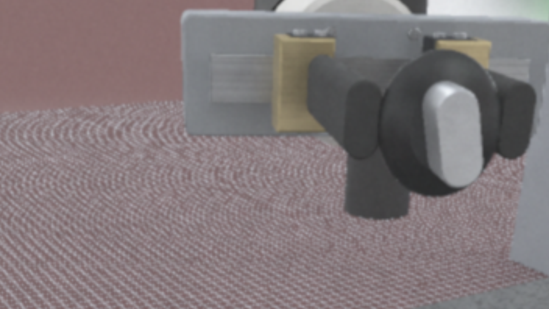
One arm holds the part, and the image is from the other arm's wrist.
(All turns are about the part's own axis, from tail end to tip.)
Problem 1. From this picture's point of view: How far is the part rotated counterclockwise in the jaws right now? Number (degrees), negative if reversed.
12

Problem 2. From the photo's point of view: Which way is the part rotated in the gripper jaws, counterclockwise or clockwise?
counterclockwise
